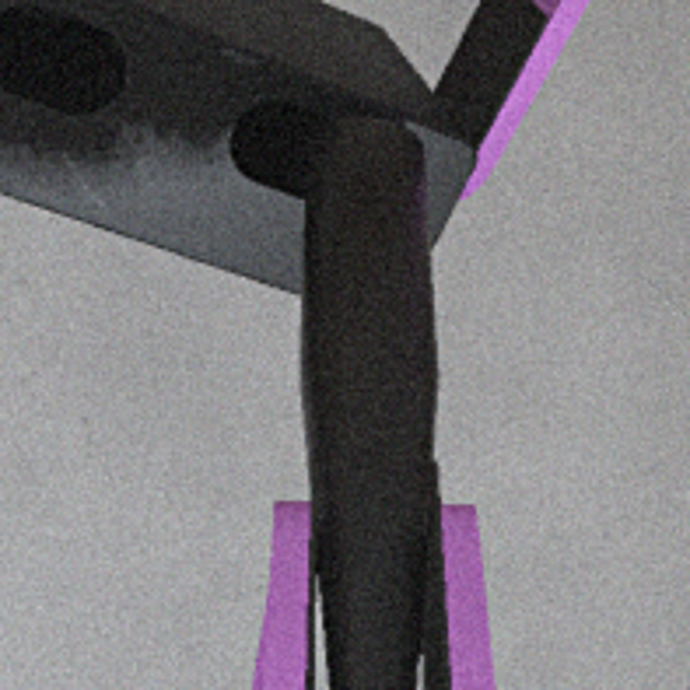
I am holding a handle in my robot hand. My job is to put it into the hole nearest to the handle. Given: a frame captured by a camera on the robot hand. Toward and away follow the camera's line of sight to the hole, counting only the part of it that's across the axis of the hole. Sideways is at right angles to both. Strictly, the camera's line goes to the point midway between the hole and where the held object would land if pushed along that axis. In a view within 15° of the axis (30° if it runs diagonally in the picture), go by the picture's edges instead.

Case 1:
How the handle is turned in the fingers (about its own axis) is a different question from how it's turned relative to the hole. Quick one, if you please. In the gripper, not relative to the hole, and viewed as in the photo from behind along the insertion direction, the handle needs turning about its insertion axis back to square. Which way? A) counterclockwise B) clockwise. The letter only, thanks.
A
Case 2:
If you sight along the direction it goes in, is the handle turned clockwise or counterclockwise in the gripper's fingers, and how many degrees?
Clockwise, 7 degrees
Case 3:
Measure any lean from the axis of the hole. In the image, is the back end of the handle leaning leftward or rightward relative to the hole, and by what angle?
Leftward, 15°
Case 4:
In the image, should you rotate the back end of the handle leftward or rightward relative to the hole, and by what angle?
Rightward, 15°
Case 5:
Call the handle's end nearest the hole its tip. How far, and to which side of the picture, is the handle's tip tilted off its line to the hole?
15° to the right
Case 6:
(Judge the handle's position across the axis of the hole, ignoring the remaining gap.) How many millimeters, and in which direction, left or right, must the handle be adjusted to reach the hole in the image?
8 mm, left
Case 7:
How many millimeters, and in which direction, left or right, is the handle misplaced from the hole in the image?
8 mm, right
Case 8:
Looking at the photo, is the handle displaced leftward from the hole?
No
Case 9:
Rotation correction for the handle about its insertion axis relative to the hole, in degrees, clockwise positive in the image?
+19
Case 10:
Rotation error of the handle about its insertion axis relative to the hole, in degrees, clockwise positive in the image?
-19
